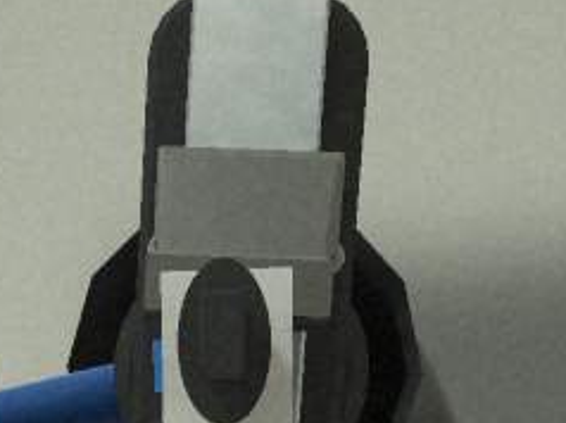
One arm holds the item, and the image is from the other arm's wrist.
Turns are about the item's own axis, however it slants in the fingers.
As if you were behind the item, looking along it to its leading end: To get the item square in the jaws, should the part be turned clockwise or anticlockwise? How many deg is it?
anticlockwise, 4 degrees

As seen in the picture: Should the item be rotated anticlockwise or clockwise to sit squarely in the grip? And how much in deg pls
clockwise, 4 degrees

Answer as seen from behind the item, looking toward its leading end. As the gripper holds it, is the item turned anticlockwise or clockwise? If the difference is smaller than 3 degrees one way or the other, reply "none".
clockwise
